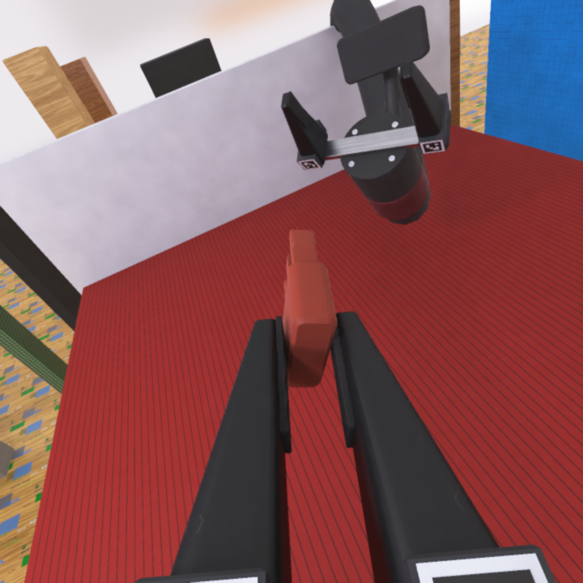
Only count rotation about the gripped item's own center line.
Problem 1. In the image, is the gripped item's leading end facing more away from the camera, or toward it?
Away

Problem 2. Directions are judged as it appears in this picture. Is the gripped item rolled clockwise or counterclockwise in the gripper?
Clockwise

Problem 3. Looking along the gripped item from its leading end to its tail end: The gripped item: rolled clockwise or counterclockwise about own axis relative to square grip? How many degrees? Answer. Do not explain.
9° counterclockwise

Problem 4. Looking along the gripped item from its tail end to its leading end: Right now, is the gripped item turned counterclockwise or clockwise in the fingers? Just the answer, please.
Clockwise
